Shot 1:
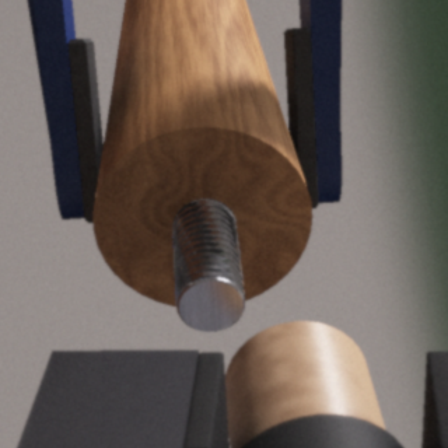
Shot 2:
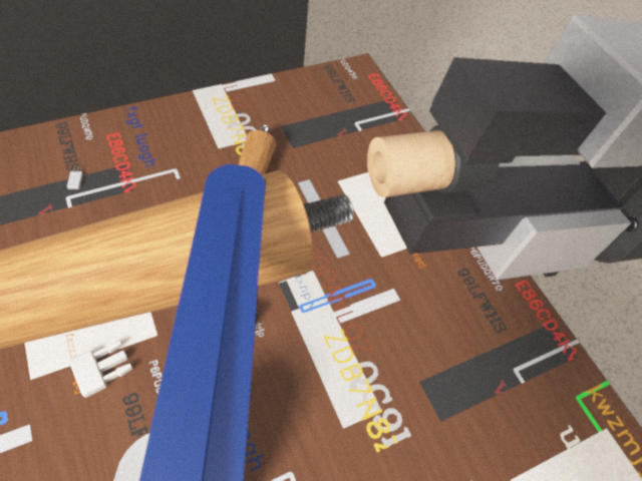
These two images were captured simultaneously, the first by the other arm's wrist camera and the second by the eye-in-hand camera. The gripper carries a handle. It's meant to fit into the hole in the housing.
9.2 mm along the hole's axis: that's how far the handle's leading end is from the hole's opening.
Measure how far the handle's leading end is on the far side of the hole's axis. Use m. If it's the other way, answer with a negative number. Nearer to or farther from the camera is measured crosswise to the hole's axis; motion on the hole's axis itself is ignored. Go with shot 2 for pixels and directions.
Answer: 0.0033
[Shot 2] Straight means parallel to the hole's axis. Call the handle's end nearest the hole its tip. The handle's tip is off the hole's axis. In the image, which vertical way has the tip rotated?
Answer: Up
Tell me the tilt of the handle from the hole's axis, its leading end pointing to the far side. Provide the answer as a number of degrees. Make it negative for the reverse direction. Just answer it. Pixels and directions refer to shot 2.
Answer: 5
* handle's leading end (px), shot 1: (211, 307)
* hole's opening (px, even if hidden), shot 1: (296, 382)
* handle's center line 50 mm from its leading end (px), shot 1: (193, 95)
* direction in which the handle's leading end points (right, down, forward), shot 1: [0.12, 0.63, -0.77]
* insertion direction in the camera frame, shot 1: [0.12, 0.53, -0.84]
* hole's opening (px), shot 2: (379, 167)
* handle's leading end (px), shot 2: (347, 207)
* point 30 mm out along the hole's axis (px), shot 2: (267, 182)
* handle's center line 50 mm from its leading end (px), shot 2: (155, 258)
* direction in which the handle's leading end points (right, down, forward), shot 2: [0.90, -0.25, 0.36]
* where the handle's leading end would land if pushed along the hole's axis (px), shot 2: (379, 202)
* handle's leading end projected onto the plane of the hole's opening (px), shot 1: (215, 352)
